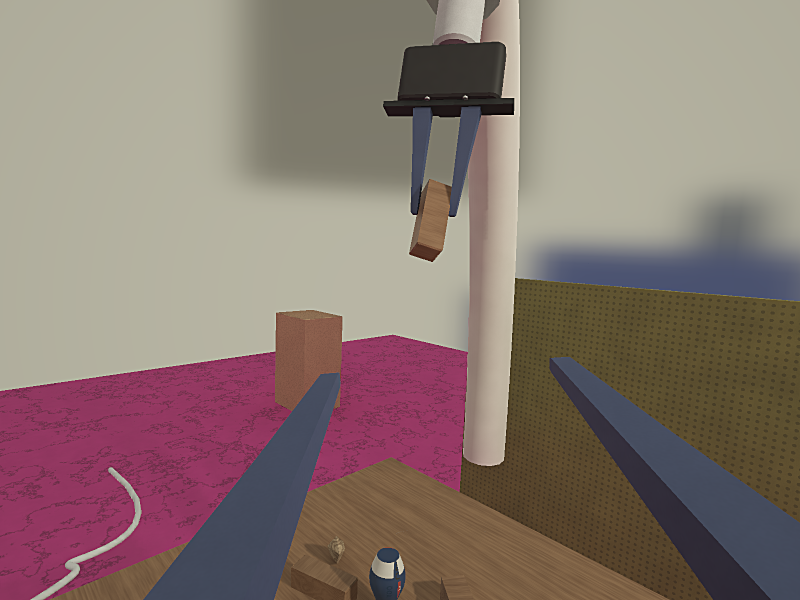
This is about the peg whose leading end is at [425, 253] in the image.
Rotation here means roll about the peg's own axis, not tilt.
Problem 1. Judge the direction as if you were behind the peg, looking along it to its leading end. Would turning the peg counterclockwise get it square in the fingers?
No
